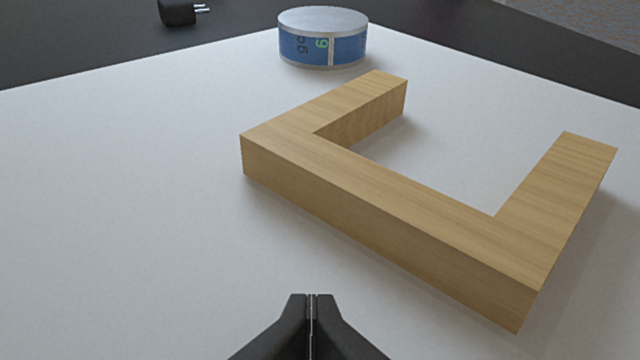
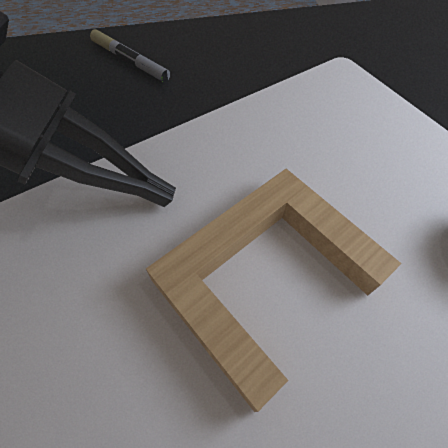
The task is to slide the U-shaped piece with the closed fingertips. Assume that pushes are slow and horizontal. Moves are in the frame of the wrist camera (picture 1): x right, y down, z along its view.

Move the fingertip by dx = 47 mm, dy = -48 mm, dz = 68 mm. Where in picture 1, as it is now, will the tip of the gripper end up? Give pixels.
[400, 185]

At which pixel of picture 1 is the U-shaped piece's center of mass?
[410, 172]

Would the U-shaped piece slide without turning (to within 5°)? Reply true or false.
true

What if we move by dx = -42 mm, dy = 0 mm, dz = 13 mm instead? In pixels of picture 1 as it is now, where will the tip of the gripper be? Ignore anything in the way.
[208, 306]

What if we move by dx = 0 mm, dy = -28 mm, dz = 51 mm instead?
[313, 227]

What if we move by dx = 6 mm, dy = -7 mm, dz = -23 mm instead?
[329, 319]

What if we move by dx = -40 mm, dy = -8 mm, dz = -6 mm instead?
[200, 299]
